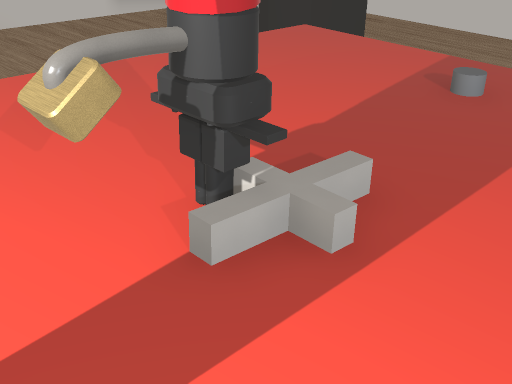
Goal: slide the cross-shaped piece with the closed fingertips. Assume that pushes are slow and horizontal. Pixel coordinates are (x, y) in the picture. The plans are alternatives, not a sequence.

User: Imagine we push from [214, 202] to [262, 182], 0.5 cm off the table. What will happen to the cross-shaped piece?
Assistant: It slides, and turns clockwise by about 30° (seen from above).

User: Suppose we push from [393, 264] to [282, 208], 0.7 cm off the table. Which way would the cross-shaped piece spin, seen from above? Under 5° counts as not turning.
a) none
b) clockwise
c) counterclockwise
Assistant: a

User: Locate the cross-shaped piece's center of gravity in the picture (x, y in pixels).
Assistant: [288, 201]

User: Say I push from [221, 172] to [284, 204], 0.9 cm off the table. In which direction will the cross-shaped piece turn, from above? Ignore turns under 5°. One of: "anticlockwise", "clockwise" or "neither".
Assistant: neither

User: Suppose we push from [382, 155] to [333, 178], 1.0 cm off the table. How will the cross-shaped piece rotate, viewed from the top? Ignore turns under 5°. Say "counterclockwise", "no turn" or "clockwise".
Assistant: no turn

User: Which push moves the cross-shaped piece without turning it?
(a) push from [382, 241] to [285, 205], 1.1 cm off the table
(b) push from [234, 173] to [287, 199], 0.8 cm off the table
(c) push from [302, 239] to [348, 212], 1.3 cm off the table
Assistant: (a)

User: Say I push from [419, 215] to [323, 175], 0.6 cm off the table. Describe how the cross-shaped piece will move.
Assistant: It slides, and turns counterclockwise by about 30° (seen from above).

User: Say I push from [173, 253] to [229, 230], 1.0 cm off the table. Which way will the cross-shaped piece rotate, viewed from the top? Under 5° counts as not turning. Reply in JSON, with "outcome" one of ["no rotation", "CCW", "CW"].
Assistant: {"outcome": "no rotation"}
